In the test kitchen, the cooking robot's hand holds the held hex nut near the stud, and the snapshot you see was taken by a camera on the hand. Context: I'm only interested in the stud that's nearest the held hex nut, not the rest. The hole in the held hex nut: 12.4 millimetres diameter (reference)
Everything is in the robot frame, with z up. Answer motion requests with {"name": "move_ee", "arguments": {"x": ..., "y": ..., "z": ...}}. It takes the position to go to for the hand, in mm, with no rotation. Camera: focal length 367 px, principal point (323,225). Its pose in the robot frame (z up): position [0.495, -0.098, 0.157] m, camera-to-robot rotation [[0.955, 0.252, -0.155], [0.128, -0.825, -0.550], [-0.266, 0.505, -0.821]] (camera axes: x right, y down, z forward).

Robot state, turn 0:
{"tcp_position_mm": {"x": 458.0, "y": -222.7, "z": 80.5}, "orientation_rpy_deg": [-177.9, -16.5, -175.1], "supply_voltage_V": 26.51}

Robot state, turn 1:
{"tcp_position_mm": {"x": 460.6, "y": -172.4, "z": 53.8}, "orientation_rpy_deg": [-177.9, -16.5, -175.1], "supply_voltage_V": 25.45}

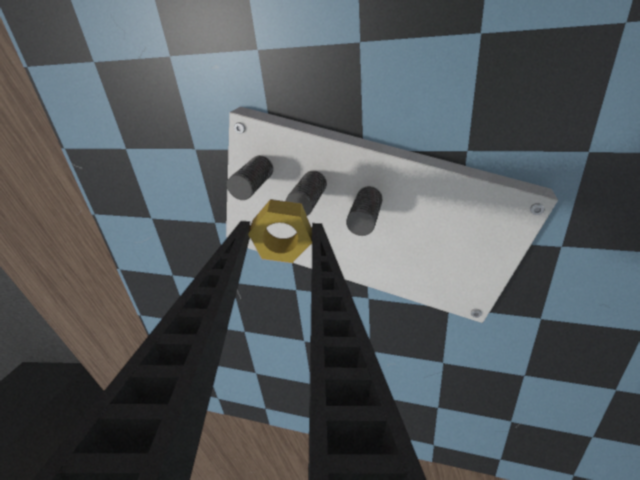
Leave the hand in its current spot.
{"name": "move_ee", "arguments": {"x": 460.6, "y": -172.4, "z": 53.8}}
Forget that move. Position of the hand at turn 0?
{"x": 458.0, "y": -222.7, "z": 80.5}
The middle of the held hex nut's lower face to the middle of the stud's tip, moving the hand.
{"name": "move_ee", "arguments": {"x": 461.6, "y": -172.4, "z": 38.9}}
